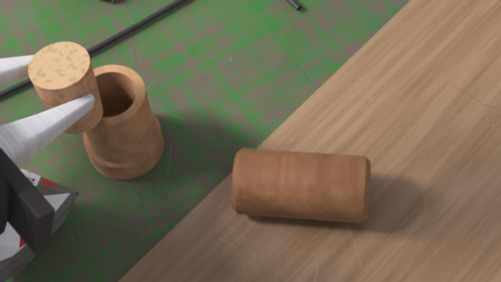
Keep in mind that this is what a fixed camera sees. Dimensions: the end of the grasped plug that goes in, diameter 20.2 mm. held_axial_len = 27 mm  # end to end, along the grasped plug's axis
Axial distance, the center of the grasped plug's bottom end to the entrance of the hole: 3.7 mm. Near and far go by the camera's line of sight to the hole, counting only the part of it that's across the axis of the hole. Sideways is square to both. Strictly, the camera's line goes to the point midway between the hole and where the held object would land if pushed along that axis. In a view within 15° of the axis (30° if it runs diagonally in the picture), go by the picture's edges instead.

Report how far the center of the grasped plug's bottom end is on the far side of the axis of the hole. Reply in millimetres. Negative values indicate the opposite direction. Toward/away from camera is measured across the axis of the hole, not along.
-6.9

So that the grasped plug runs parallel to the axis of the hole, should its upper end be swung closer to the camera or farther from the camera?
Closer

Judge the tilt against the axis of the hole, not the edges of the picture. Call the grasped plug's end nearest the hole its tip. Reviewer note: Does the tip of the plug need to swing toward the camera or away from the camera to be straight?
The tip needs to swing 6° away from the camera.

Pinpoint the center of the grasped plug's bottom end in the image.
(78, 114)

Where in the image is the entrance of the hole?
(109, 94)

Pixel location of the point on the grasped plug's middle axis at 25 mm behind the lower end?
(60, 69)

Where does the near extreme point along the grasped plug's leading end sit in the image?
(84, 132)

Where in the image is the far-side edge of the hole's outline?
(101, 73)

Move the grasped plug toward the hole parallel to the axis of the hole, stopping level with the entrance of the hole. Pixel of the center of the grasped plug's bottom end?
(80, 119)

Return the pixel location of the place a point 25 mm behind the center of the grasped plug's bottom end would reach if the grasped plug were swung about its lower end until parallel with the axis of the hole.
(63, 74)

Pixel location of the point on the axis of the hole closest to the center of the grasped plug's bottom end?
(107, 88)
